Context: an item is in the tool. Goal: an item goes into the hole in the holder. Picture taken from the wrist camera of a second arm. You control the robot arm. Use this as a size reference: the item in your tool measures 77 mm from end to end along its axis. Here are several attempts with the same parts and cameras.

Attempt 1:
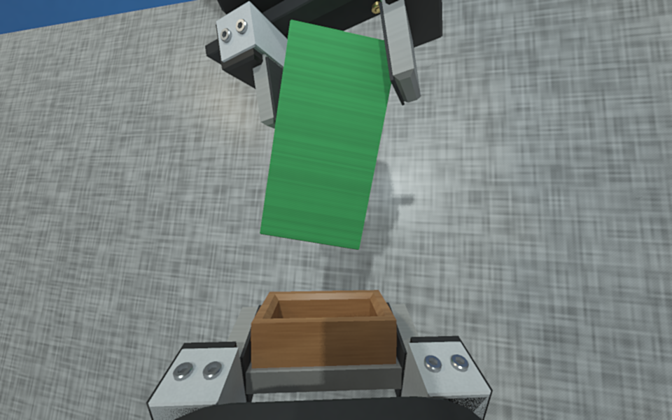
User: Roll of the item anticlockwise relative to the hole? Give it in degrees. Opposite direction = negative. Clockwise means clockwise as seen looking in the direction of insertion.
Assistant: 0
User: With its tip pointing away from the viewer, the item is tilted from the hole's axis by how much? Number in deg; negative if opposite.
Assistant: +5
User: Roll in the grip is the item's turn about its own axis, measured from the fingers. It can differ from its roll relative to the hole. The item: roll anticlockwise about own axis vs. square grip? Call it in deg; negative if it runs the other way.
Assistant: +26
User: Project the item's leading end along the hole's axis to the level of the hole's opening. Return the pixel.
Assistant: [311, 298]

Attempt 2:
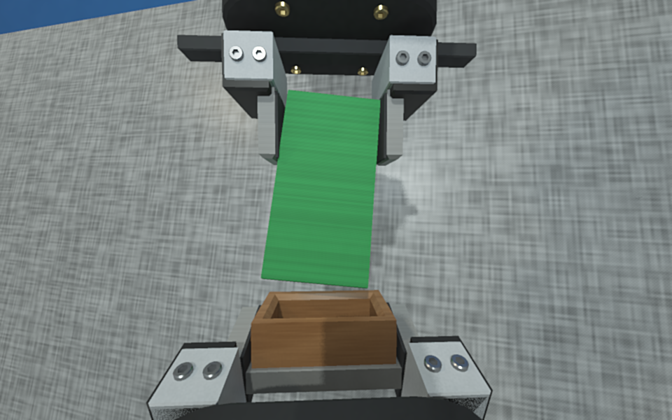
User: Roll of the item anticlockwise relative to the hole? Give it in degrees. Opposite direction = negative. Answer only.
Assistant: -1
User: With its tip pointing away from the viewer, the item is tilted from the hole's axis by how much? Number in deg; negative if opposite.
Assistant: -14
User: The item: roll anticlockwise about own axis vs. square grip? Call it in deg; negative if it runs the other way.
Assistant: 0
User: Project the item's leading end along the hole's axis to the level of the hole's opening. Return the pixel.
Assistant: [315, 305]

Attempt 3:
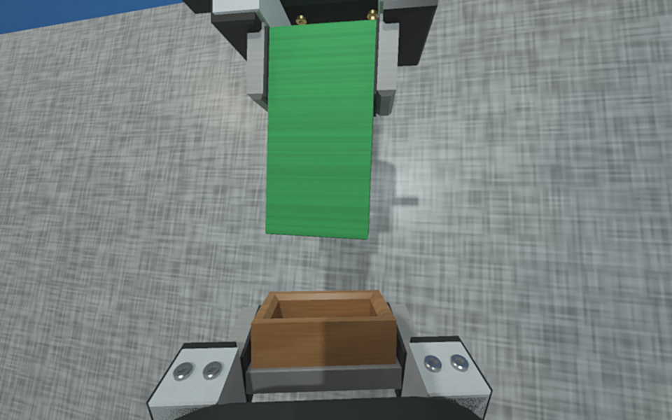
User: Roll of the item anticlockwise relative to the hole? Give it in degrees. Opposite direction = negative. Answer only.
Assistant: -11
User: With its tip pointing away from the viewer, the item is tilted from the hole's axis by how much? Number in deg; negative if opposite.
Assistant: 0
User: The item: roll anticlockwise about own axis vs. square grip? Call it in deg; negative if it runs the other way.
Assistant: 0
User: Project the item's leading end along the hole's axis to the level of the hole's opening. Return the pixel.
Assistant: [320, 301]

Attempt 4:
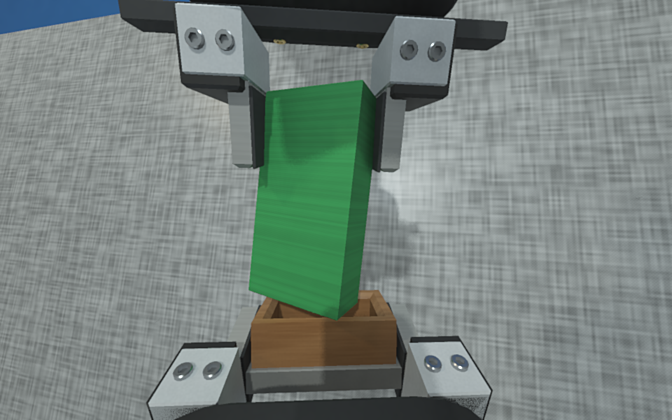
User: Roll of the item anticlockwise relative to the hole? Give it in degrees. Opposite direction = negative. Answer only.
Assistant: -29
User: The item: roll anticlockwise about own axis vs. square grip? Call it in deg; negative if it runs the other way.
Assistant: -29
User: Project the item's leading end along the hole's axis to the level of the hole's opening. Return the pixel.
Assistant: [302, 307]

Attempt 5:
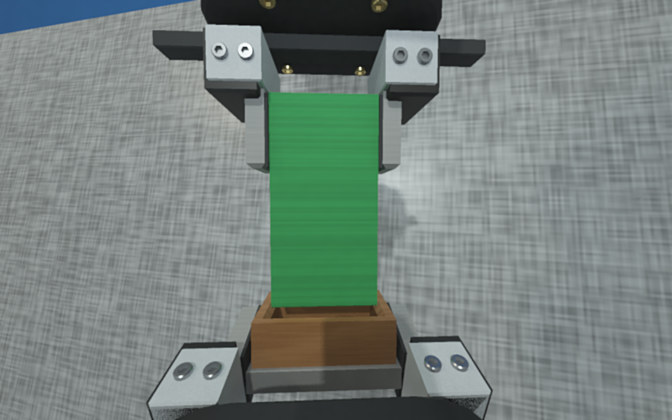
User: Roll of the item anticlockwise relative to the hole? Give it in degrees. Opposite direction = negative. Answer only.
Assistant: 0
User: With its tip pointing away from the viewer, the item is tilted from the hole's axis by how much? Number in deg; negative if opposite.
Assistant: 0
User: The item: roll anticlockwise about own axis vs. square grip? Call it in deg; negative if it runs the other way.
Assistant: 0
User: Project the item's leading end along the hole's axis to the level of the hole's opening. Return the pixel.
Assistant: [324, 304]
